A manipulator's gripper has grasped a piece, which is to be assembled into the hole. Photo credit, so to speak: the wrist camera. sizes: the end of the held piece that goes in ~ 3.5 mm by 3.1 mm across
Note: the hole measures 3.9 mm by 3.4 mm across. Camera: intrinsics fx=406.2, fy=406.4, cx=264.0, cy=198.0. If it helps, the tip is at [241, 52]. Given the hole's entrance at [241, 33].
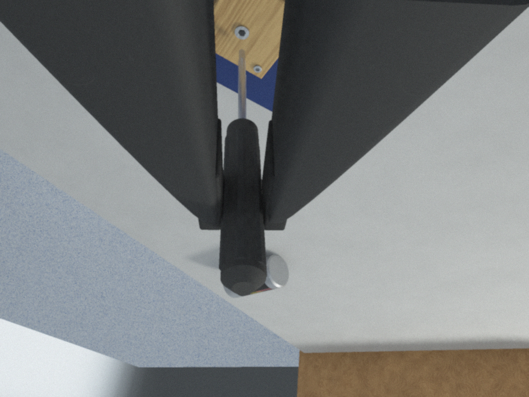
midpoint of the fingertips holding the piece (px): [242, 204]
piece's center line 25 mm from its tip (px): [242, 76]
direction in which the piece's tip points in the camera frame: [-0.04, -0.70, 0.72]
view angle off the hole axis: 35°
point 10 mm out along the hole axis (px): [239, 45]
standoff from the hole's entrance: 4.7 mm
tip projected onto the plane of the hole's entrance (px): [243, 46]
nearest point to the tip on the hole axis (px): [240, 38]
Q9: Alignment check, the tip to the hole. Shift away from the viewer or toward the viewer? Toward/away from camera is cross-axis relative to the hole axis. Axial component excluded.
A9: toward
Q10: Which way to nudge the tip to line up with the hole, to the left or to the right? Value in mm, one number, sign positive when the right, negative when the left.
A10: -2.0
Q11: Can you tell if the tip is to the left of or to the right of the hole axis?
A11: right
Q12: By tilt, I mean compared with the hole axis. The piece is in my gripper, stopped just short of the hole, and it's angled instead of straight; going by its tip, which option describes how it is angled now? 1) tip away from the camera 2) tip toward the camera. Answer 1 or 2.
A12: 1
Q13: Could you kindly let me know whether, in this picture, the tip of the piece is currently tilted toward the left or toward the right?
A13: The tip is tilted toward the left.
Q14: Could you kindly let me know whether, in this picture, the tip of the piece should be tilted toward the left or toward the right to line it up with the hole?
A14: The tip should be tilted toward the right.
